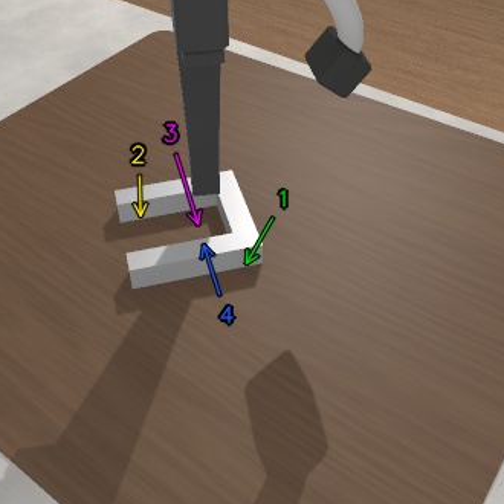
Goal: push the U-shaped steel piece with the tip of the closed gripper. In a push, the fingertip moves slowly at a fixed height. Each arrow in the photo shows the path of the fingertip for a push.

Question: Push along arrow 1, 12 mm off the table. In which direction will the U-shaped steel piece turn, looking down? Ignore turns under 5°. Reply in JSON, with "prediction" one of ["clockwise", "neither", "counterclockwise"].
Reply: {"prediction": "clockwise"}
